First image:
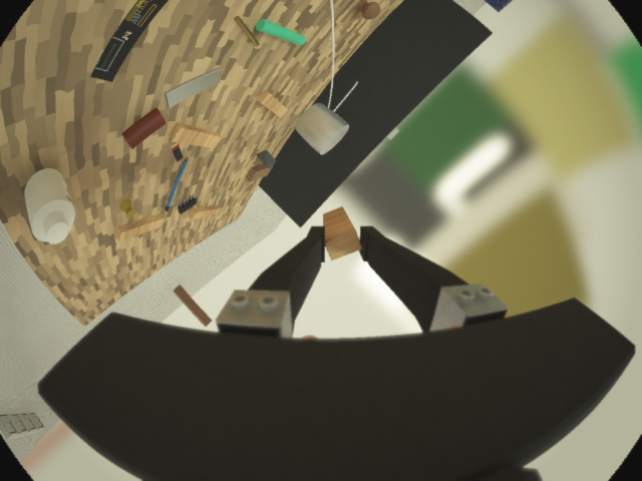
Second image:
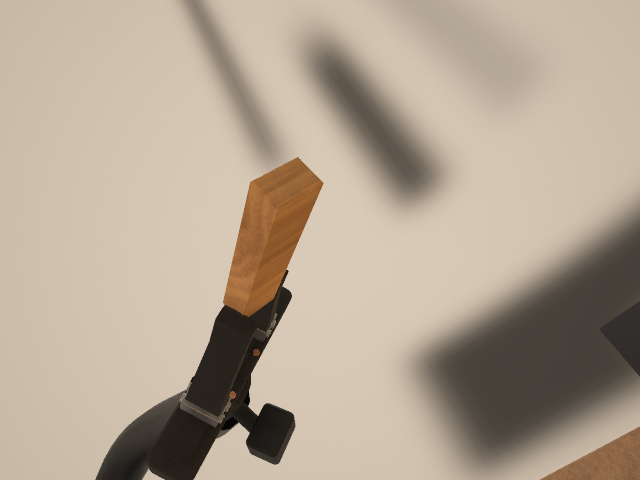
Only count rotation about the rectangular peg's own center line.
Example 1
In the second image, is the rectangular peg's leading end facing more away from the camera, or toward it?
Toward
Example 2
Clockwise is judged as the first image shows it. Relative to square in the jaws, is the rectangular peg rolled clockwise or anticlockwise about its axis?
Anticlockwise
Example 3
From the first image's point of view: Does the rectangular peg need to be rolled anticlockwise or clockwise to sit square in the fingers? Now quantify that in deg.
22 degrees clockwise
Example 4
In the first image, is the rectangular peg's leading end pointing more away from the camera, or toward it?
Away
